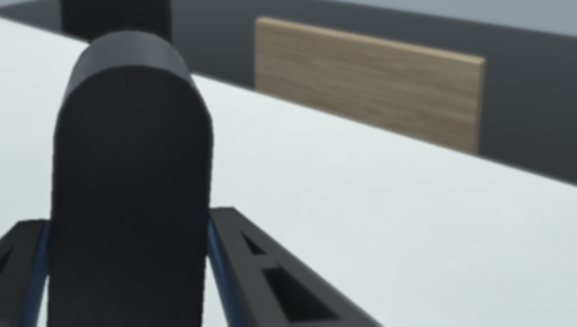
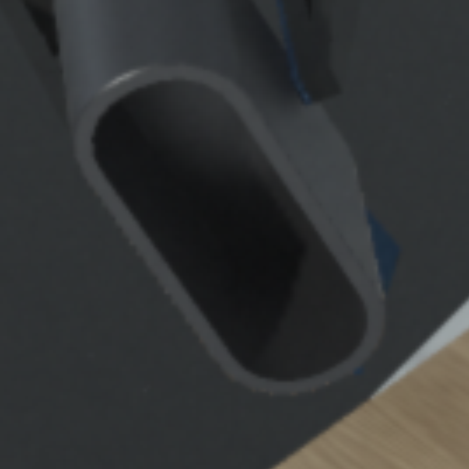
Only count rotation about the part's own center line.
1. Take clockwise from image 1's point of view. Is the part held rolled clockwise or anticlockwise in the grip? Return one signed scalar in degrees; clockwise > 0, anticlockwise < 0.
5
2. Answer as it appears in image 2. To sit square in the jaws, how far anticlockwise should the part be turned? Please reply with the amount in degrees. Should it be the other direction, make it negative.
-5
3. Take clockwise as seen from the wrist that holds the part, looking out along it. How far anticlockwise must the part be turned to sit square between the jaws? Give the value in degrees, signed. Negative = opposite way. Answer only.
5
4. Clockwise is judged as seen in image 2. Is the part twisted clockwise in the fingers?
no
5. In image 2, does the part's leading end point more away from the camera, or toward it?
toward
